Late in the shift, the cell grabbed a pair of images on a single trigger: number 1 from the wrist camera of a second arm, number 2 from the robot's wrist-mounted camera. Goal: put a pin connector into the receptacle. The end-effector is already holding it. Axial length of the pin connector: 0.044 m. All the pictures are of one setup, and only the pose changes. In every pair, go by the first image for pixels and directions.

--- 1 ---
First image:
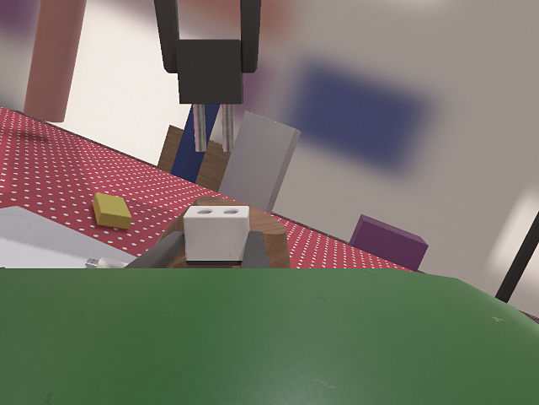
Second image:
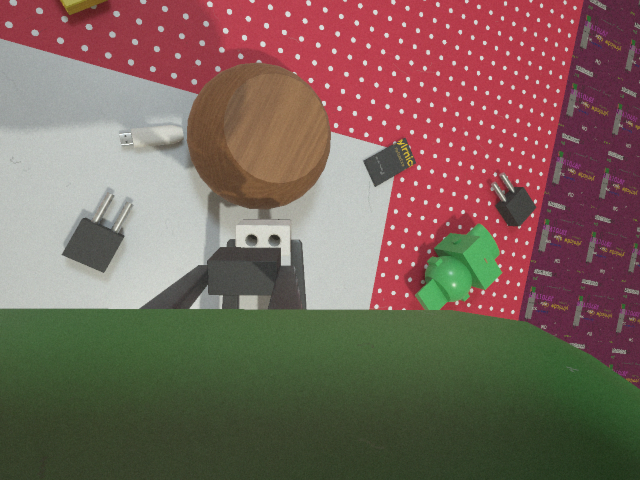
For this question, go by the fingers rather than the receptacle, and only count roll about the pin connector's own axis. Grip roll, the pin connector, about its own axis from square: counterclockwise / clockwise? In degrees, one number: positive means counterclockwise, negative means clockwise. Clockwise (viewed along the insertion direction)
0
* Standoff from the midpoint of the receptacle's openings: 28 mm

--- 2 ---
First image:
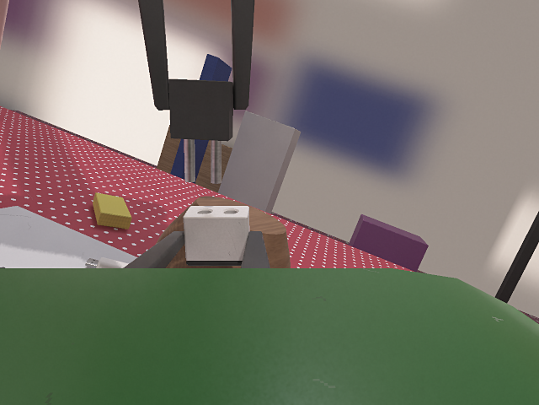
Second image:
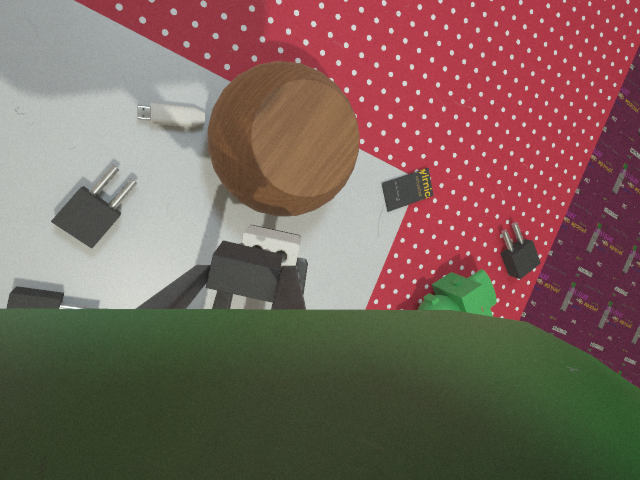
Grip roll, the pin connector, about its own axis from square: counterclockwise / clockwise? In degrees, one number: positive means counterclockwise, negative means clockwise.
-14
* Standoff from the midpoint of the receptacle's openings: 13 mm

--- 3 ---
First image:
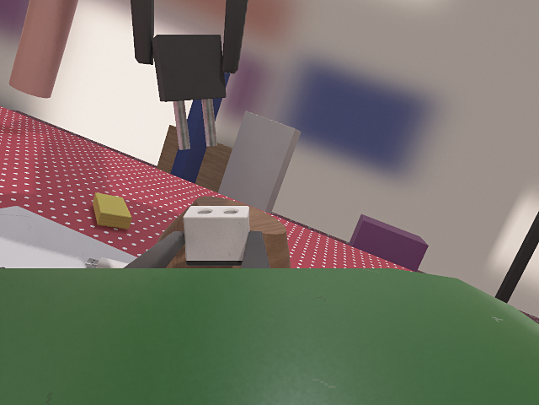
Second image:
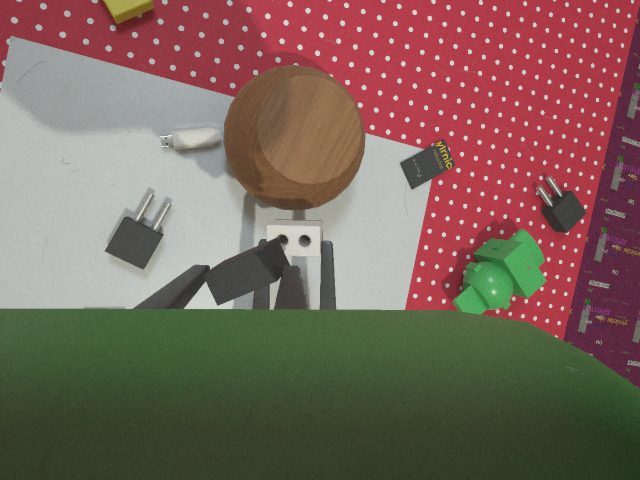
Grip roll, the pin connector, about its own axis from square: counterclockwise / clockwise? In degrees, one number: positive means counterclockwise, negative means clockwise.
25
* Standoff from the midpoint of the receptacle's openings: 29 mm
